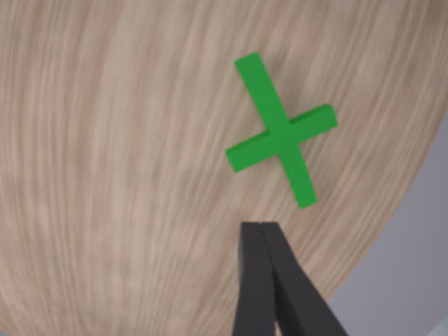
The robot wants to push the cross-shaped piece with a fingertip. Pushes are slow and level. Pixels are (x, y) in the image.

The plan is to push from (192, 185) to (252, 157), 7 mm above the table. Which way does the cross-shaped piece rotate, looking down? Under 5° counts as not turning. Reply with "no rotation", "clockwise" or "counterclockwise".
no rotation
